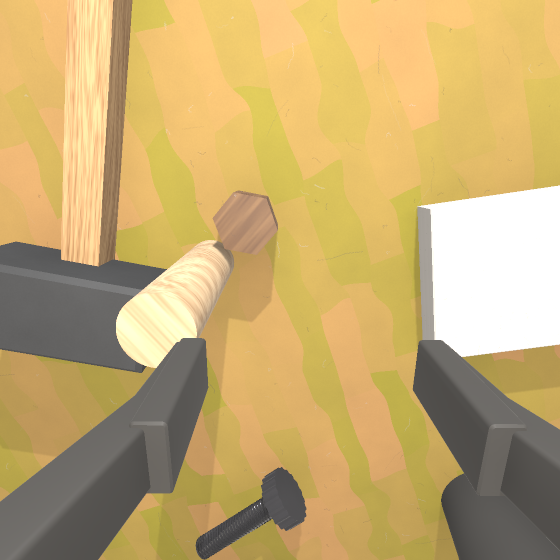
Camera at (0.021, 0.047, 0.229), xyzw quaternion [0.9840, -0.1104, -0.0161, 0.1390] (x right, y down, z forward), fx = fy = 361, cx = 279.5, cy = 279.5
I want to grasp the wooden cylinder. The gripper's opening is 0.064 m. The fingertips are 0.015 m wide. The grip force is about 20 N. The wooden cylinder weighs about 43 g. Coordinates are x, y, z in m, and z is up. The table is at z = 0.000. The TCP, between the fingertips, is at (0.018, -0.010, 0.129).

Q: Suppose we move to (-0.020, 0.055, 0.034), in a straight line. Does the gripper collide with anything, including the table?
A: Yes
